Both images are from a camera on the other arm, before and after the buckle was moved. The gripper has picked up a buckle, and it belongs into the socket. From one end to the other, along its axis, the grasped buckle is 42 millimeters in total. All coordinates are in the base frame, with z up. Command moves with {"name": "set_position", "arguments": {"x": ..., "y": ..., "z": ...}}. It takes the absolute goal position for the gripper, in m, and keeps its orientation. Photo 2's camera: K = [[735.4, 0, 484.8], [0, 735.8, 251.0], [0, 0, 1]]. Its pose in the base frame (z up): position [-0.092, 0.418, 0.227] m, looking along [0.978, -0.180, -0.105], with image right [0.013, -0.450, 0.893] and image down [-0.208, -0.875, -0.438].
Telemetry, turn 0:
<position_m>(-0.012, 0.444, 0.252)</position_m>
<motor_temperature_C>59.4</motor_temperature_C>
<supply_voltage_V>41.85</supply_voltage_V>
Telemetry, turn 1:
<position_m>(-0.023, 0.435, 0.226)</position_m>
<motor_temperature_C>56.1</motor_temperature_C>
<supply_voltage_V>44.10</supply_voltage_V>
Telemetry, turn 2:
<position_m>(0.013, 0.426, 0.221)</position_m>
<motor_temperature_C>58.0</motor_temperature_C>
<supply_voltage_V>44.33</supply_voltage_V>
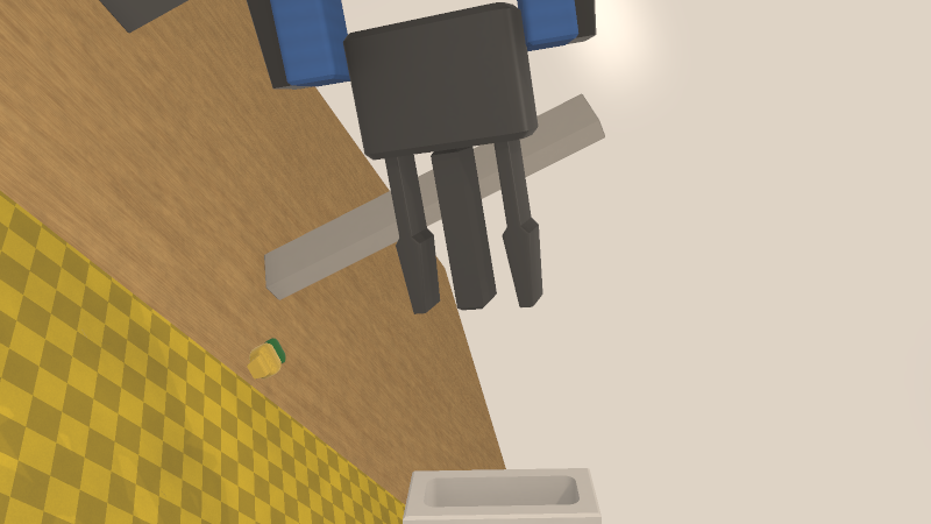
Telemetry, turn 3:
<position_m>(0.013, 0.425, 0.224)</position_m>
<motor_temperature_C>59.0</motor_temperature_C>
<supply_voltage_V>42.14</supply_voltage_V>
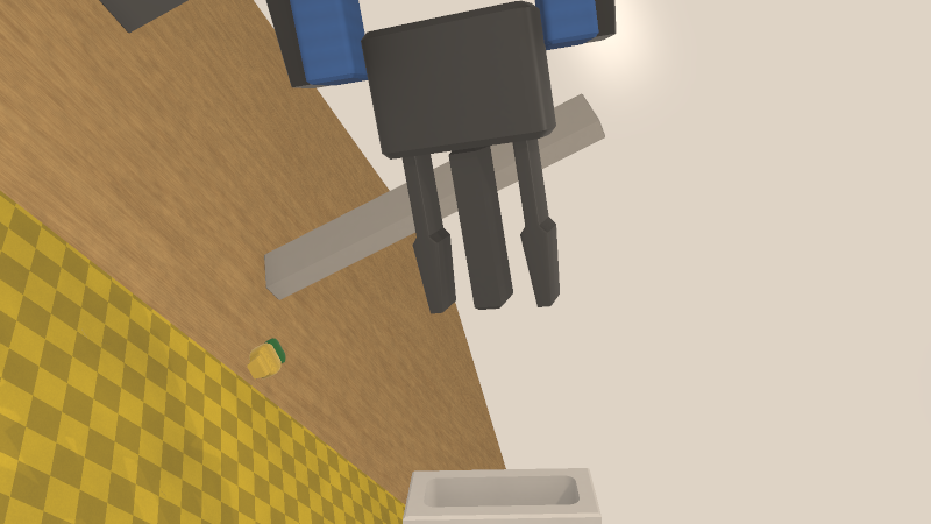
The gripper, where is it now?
(0.013, 0.425, 0.224)
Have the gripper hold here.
{"name": "set_position", "arguments": {"x": 0.013, "y": 0.425, "z": 0.224}}
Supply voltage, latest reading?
42.14 V
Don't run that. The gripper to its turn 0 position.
{"name": "set_position", "arguments": {"x": -0.012, "y": 0.444, "z": 0.252}}
